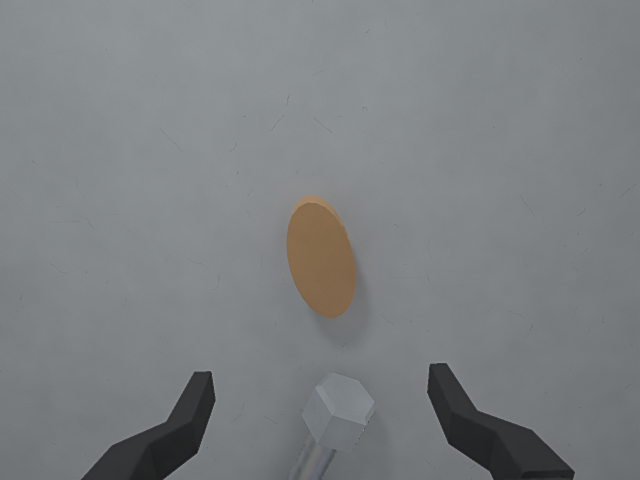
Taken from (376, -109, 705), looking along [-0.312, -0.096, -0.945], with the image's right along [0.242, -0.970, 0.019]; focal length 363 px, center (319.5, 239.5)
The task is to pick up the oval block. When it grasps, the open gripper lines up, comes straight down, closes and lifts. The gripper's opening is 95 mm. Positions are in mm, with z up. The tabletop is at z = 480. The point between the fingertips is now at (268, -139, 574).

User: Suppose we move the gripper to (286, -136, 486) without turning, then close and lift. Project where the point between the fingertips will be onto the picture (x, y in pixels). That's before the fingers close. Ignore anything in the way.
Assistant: (320, 266)

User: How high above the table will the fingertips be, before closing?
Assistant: 6 mm

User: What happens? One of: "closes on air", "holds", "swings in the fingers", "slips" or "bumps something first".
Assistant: holds
